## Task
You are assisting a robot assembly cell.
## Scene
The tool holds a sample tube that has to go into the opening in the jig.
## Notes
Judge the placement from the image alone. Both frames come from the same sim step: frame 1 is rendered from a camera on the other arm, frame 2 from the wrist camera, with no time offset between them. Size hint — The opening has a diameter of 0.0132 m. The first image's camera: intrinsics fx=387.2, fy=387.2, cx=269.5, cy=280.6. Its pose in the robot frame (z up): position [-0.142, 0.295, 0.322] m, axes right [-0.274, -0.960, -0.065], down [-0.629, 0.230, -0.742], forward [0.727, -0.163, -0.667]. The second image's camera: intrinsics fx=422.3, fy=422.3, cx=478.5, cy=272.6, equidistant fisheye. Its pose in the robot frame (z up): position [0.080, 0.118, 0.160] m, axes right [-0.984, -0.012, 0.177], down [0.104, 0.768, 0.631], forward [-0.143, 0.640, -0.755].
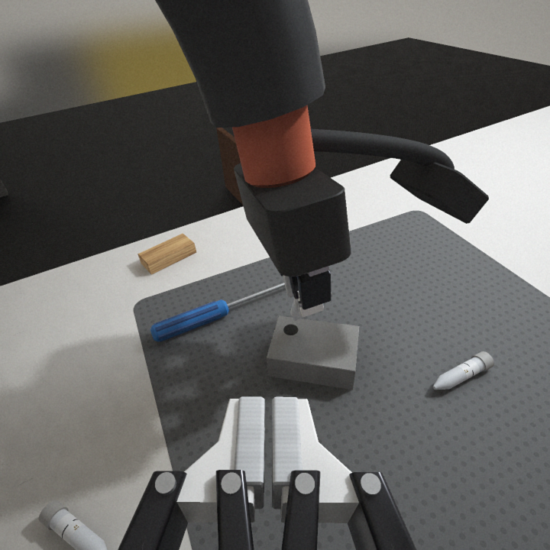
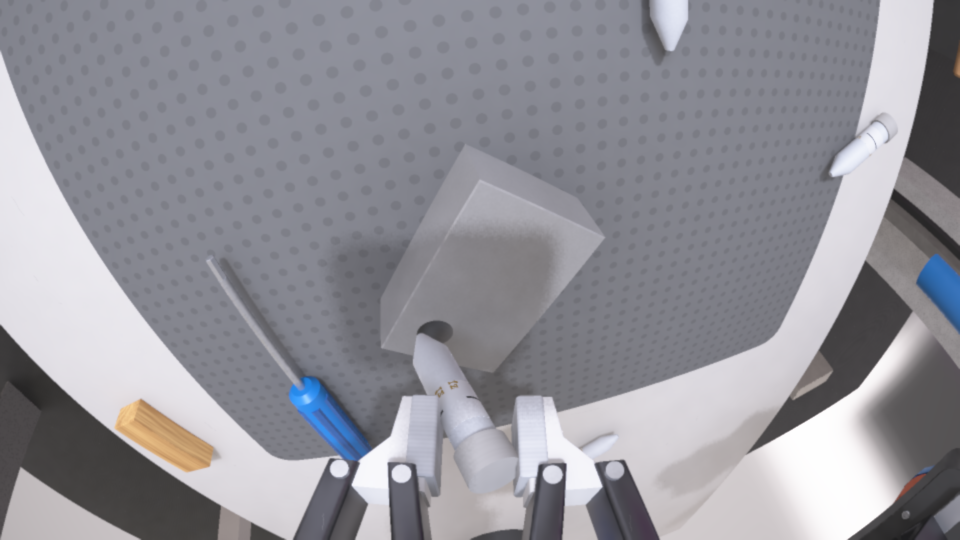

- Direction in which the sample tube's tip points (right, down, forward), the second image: [-0.41, -0.49, 0.77]
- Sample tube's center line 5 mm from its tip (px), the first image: (296,316)
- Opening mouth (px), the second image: (435,333)
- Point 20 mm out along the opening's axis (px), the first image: (290,314)

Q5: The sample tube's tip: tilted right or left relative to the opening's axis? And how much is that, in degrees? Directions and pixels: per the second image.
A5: 14.1° left
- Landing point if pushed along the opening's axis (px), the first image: (295,323)
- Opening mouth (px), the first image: (290,329)

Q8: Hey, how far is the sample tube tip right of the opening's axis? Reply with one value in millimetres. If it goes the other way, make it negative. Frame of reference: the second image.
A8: -5
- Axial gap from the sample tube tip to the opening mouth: 6 mm
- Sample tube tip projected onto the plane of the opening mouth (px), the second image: (419,323)

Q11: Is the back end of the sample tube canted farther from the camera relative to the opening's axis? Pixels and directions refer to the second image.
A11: No

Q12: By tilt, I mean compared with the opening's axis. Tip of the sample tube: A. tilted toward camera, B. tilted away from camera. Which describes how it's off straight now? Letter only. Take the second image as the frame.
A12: B
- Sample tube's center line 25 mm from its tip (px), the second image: (447,387)

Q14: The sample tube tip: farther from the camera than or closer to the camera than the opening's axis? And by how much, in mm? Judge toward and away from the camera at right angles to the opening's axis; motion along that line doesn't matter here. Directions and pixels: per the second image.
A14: 6 mm closer

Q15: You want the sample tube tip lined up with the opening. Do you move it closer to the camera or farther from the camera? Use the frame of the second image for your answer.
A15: Farther
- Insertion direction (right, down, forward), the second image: [-0.18, -0.63, 0.76]
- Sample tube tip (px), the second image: (420,337)
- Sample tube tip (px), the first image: (295,319)
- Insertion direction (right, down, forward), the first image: [0.06, 0.74, 0.67]

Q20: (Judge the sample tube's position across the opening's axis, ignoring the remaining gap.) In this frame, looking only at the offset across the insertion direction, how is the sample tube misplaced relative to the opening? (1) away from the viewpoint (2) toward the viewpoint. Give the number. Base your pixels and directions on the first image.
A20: 1
